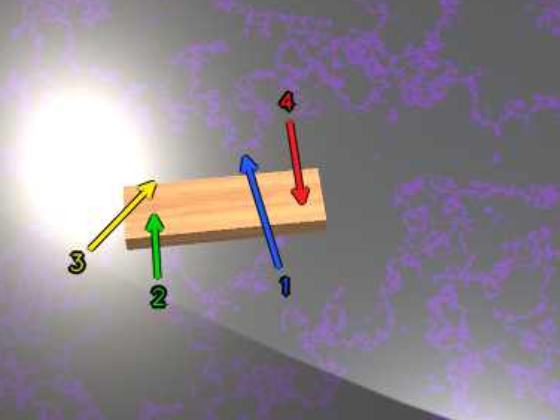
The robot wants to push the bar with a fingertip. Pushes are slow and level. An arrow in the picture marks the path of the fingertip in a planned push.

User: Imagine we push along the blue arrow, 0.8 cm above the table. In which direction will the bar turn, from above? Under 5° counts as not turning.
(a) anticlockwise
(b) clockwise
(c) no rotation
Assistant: a

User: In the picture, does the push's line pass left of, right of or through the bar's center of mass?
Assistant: Right of it

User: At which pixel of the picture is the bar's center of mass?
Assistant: (223, 208)

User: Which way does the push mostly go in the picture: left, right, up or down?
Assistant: up
